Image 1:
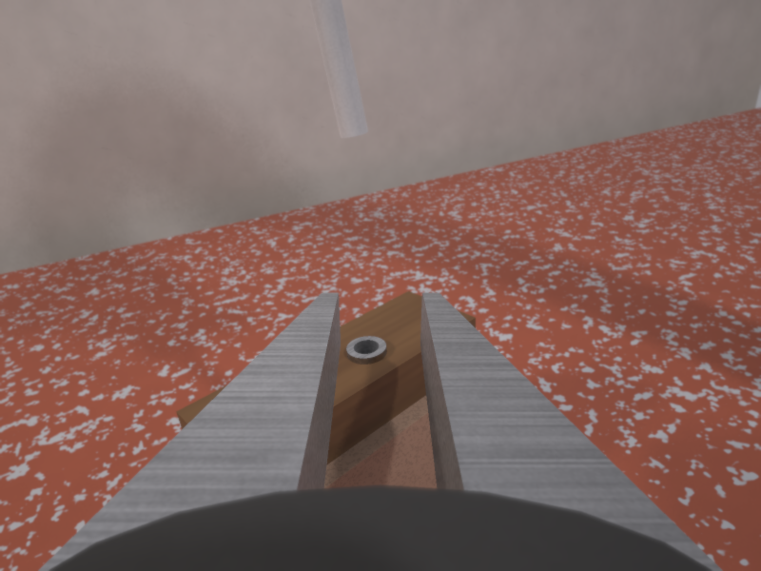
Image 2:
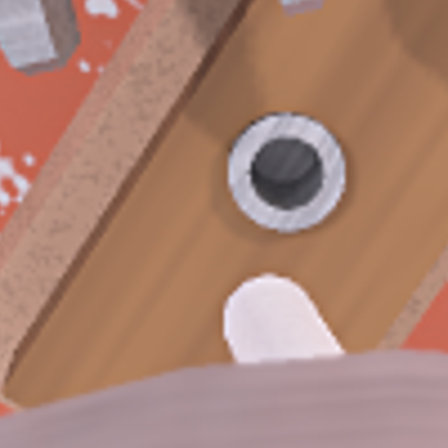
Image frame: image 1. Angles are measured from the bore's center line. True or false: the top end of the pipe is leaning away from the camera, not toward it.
True

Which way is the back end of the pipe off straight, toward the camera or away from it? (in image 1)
Away from the camera, by 2°.

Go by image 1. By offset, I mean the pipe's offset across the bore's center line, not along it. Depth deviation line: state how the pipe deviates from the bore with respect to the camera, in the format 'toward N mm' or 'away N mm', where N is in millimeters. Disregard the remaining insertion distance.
toward 2 mm

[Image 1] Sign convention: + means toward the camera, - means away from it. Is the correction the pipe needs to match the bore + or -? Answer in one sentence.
The correction is -.

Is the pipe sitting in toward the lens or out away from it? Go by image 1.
in

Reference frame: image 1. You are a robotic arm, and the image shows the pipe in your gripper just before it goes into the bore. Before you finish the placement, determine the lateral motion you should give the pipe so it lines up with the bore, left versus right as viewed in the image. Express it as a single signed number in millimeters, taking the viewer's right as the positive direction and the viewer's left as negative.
-3 mm

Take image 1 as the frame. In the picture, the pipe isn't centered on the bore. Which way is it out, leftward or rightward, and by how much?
Rightward, 3 mm

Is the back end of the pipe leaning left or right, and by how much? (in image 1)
Left, 6°
